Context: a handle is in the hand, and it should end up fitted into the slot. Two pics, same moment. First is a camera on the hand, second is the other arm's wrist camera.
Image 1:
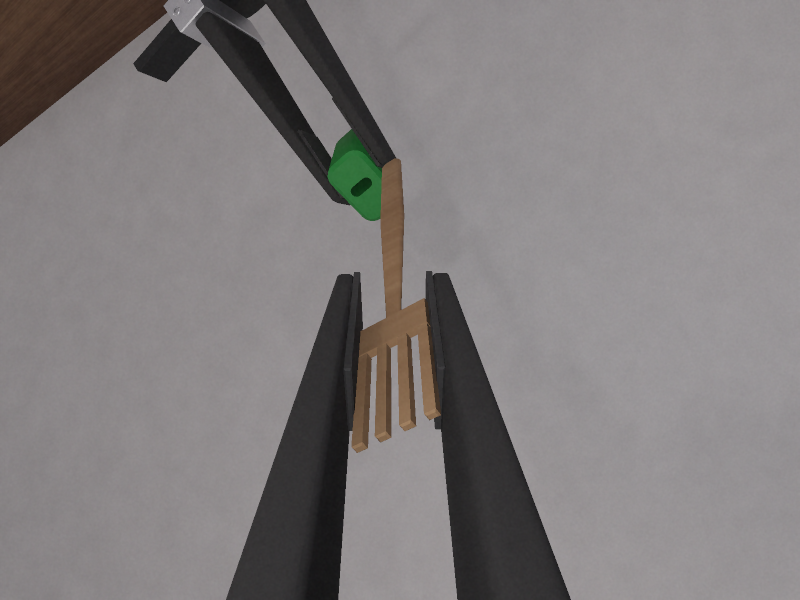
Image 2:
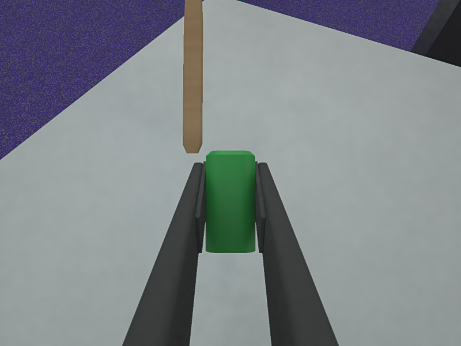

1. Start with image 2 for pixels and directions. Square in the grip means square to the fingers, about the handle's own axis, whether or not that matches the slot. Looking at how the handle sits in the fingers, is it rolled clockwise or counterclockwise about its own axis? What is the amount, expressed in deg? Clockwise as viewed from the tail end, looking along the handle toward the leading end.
31° counterclockwise
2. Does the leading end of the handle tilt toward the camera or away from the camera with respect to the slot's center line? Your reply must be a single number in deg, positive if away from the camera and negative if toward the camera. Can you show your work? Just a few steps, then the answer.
Leading end at [192, 153]
50 mm back along its center line: [193, 43]
If it were straight, that would be at [193, 43]
The difference has a component of 0.0 px away from the camera
At about 1.05 px/mm, that's 0.0 / 1.05 = 0.0 mm
Its tail end leans asin(0.0 / 50) = 0° that way
Answer: 0
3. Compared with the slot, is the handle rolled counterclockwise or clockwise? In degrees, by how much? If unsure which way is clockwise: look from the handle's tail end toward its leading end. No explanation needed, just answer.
9° clockwise
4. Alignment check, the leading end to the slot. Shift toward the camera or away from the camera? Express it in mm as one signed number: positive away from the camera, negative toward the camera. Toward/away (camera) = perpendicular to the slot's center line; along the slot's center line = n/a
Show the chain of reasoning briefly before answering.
Image 2: leading end at [192, 153], slot at [231, 154]
Image 1: leading end at [391, 162], slot at [361, 187]
Let g be the gap along the axis, d the offset away from image 2's camera, and s the offset to the right in image 2
s ≈ -17.3 mm
In image 2 it looks 0.6 mm out along the axis: 0.99 g - 0.12 d - 0.01 s = 0.6
In image 1 it looks 11.6 mm across the axis (right is positive): 0.79 d - 0.61 s = 11.6
Solving: g = 0.6 mm, d = 1.3 mm
Answer: -1.3
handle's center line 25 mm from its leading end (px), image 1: [391, 183]
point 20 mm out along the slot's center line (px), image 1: [359, 204]
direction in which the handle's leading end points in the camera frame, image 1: [-0.02, -0.53, 0.84]
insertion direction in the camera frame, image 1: [-0.02, -0.53, 0.84]
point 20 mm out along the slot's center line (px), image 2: [231, 110]
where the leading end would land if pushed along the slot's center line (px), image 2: [192, 154]
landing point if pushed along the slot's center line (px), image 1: [391, 162]
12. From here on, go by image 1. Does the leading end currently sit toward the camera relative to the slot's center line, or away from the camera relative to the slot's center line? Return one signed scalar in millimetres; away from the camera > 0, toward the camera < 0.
-12.1
